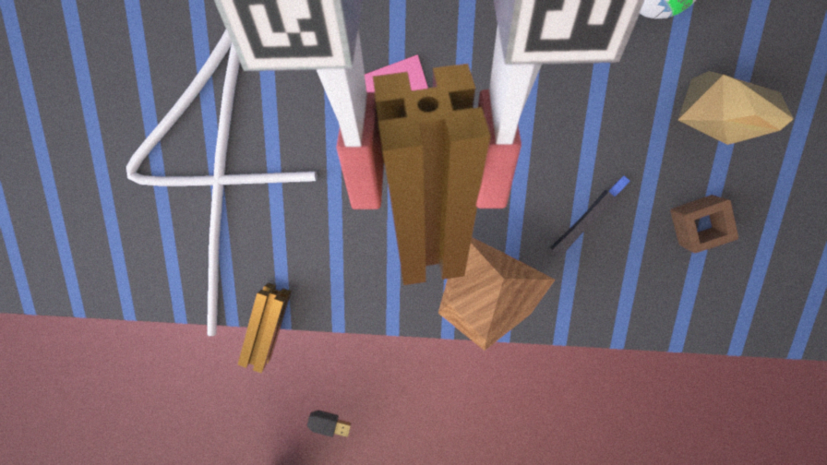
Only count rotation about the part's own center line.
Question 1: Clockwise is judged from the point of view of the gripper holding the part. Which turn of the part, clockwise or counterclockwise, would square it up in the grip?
clockwise
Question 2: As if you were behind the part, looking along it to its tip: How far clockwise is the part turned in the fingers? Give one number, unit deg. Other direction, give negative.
-9
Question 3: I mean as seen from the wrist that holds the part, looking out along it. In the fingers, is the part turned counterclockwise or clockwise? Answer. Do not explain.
counterclockwise
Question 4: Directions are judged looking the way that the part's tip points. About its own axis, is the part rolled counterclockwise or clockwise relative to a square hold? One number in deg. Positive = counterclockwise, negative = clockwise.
9
